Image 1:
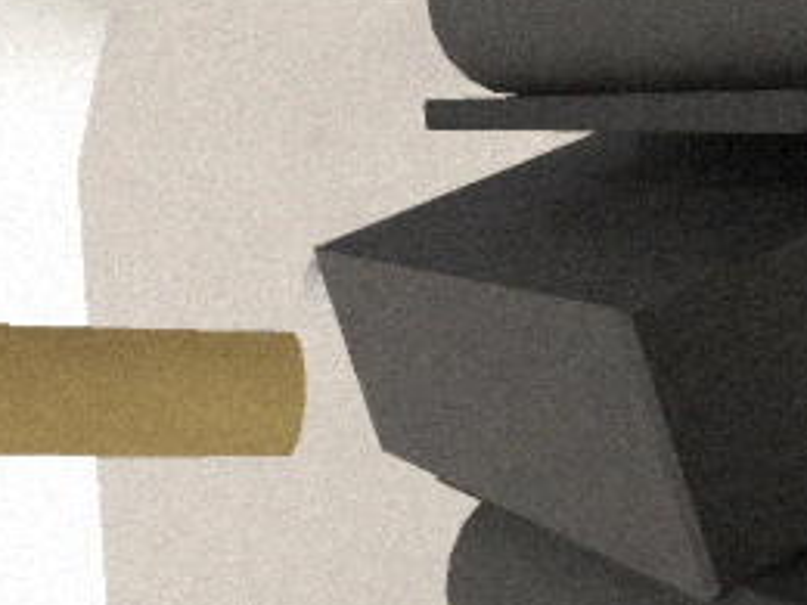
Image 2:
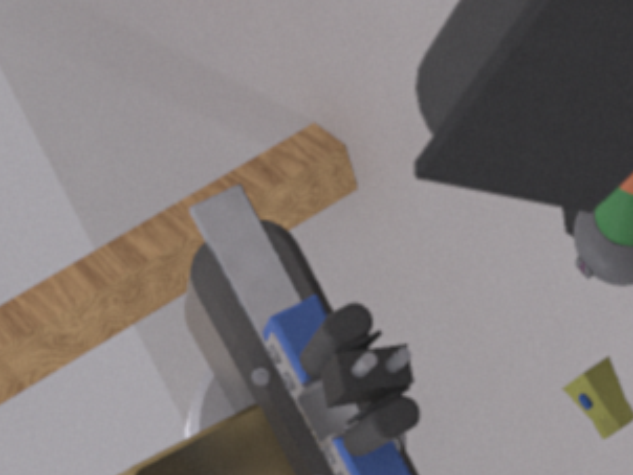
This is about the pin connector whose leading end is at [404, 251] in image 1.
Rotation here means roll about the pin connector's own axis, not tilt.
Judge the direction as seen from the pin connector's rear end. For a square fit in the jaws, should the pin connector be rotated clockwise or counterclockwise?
clockwise
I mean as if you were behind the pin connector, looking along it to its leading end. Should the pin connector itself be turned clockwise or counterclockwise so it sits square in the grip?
clockwise
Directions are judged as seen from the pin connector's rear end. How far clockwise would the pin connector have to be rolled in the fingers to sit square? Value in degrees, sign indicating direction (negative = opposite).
18
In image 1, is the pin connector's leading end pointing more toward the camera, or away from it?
away
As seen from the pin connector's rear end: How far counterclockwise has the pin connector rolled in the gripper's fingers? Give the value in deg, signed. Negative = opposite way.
18
